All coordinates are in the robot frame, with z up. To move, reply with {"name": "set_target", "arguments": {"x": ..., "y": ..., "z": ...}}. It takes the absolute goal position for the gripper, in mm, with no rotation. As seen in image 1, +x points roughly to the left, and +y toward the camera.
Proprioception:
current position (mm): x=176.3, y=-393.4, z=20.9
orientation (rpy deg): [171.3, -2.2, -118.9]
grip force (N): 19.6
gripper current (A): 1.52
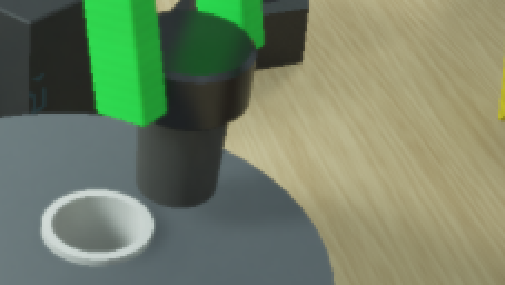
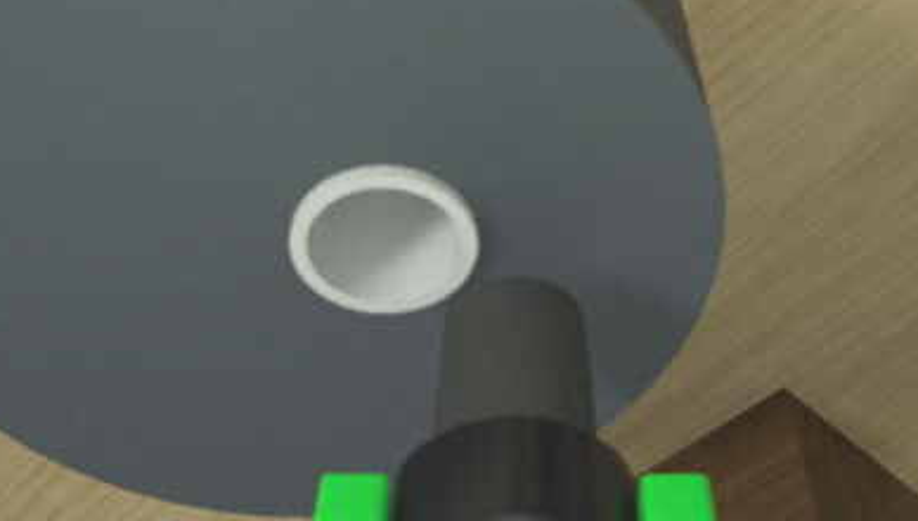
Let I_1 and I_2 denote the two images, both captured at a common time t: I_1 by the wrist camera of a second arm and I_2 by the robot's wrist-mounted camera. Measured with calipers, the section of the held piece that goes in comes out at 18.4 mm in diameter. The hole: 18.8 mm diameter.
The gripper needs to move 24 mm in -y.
{"name": "set_target", "arguments": {"x": 176.3, "y": -417.4, "z": 20.9}}
